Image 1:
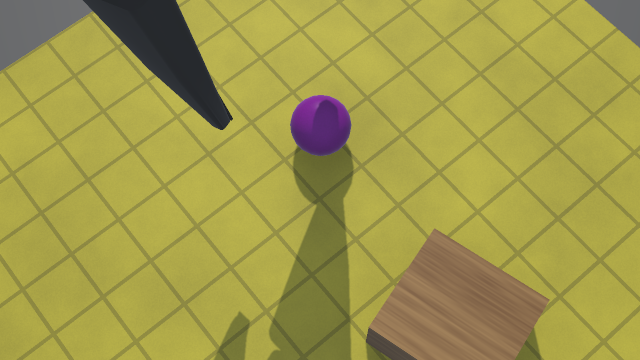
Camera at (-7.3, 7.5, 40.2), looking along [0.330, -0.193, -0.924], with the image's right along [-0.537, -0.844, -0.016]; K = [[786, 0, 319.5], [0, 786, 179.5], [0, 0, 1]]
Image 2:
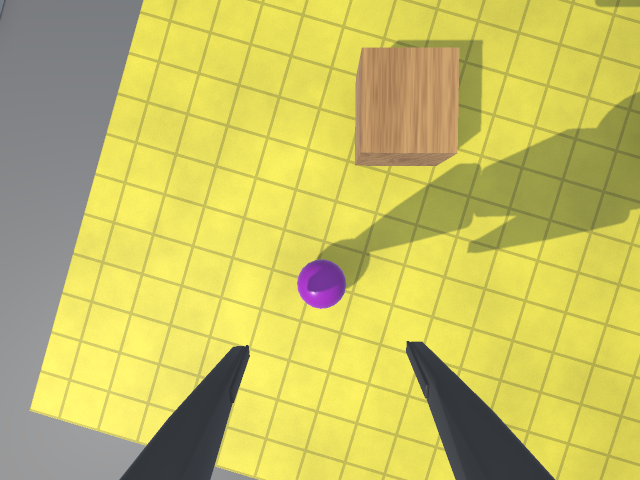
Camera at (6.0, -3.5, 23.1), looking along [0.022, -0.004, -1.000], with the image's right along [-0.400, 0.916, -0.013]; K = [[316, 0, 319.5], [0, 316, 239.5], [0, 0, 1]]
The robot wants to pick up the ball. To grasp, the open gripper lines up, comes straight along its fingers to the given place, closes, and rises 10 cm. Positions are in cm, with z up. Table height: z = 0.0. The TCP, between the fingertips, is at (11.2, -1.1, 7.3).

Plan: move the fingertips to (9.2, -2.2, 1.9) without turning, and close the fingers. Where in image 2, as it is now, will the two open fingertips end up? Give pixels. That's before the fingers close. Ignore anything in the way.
(264, 288) and (381, 284)

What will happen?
It's held firmly, and lifts cleanly.
